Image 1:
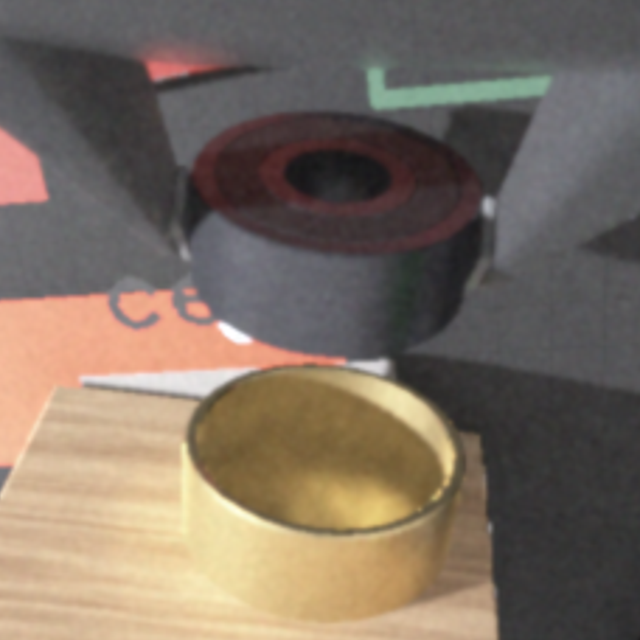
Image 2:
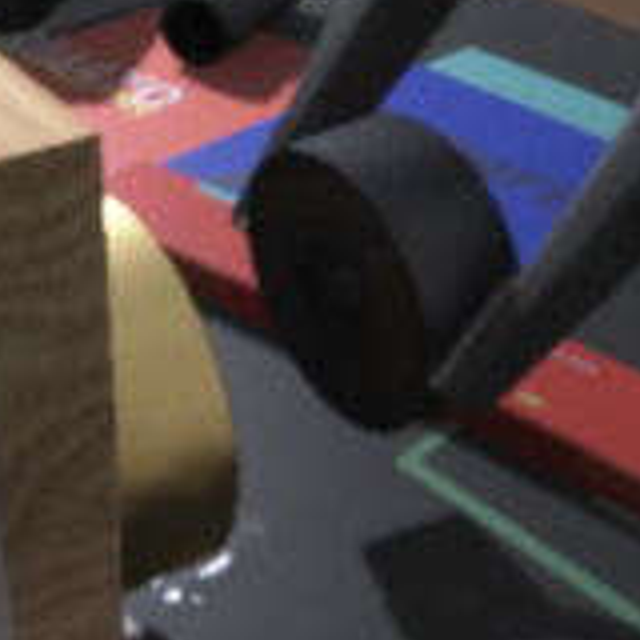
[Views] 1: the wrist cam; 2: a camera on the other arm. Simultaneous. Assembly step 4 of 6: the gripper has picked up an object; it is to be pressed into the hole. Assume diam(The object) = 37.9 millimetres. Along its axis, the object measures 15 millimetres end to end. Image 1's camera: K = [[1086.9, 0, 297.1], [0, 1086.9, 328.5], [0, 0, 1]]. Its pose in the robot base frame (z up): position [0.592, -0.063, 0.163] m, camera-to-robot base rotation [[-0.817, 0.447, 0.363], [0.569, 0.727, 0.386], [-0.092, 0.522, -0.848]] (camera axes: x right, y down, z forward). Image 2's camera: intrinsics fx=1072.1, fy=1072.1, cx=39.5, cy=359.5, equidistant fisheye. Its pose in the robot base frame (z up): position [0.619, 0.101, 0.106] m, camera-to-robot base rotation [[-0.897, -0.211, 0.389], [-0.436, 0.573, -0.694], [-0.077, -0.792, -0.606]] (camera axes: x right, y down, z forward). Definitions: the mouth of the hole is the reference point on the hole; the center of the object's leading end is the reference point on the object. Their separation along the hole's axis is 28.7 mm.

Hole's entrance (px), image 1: (325, 440)
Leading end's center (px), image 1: (328, 273)
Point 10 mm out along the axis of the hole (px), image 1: (332, 386)
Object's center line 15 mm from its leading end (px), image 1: (337, 177)
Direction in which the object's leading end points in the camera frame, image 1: [-0.07, 0.79, 0.60]
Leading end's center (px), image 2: (330, 295)
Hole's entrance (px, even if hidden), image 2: (137, 378)
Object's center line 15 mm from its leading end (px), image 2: (420, 253)
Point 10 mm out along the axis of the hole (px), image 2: (213, 351)
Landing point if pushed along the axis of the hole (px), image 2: (126, 367)
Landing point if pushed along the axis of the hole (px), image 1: (310, 437)
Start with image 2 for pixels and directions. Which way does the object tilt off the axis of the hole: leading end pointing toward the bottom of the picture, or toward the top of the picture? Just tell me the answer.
Down
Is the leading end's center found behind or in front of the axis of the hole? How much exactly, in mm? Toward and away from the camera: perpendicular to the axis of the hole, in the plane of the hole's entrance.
Behind, 1.9 mm
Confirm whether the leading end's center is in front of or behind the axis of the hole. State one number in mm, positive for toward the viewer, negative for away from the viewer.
-1.9
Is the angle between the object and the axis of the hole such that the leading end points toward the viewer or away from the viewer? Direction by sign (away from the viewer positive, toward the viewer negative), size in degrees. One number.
3
